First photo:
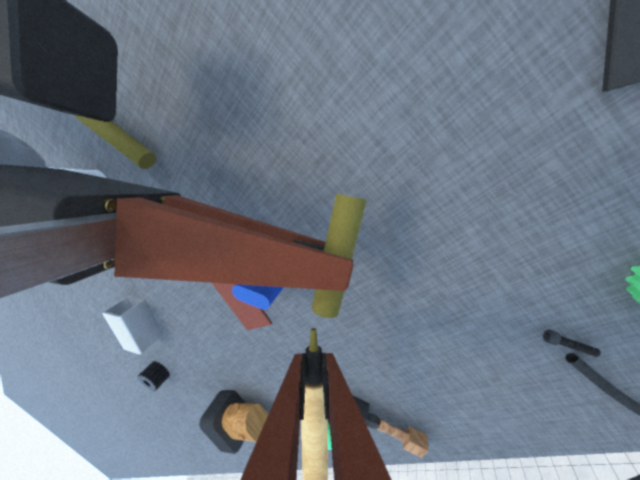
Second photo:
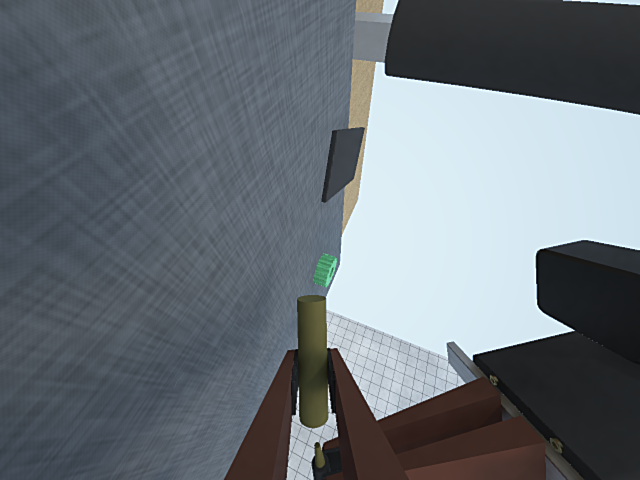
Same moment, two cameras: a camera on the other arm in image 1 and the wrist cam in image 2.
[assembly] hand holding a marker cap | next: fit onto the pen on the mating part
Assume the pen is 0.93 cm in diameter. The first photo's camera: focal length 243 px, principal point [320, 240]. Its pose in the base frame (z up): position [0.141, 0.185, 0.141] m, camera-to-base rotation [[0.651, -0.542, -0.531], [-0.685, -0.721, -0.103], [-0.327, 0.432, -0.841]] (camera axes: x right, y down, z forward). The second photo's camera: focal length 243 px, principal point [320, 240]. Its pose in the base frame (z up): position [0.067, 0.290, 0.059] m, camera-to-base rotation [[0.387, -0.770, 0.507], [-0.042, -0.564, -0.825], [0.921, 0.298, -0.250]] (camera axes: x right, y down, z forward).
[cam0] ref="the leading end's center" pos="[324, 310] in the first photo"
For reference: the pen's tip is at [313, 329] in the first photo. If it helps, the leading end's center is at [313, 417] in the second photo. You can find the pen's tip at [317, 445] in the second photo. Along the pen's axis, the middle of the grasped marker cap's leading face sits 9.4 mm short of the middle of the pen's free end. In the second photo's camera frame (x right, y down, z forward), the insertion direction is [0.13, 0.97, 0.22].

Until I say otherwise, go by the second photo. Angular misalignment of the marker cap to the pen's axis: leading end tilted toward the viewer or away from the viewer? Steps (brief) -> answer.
If it were straight, the marker cap would be seen about 42° from end-on
It's seen about 53° from end-on
Its back end leans 53 - 42 = 11° away from the viewer, so its leading end points toward the viewer
Final answer: toward
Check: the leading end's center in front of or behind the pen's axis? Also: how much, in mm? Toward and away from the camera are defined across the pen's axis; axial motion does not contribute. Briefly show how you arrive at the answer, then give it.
The second photo: leading end at [313, 417], pen at [317, 445]
The first photo: leading end at [324, 310], pen at [313, 329]
Let g be the gap along the axis, d the offset away from the second photo's camera, and s the offset to the right in the second photo
s ≈ 0.7 mm
In the second photo it looks 10.3 mm out along the axis: 0.61 g + 0.79 d = 10.3
In the first photo it looks 8.5 mm out along the axis: 0.91 g + 0.06 d - 0.42 s = 8.5
Solving: g = 9.3 mm, d = 5.9 mm
Final answer: behind, 5.9 mm
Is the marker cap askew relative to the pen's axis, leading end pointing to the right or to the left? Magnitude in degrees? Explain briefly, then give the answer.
Leading end at [313, 417]
50 mm back along its center line: [311, 314]
If it were straight, that would be at [298, 325]
The difference has a component of 16.2 px to the right
At about 2.18 px/mm, that's 16.2 / 2.18 = 7.4 mm
Its back end leans asin(7.4 / 50) = 9° that way, so its leading end points to the left
Final answer: left, 9°
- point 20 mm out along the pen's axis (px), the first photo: [313, 290]
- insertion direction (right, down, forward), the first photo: [0.01, 1.00, 0.09]
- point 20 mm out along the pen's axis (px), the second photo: [311, 410]
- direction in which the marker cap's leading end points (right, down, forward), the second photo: [0.02, 1.00, 0.01]
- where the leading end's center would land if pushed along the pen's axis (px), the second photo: [316, 432]
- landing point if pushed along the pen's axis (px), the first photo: [325, 328]
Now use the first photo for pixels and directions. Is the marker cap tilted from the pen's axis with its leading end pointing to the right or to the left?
left
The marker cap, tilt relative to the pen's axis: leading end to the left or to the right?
left
